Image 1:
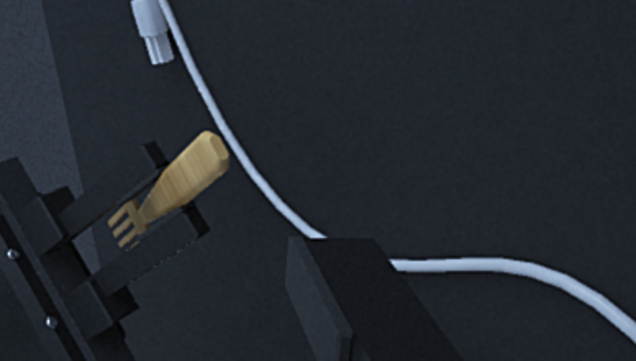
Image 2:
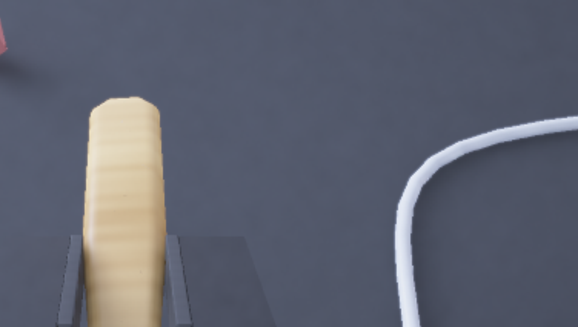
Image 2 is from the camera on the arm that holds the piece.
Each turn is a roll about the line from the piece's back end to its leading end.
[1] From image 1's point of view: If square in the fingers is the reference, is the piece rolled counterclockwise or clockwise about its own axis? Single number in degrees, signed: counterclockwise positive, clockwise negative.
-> -4.5
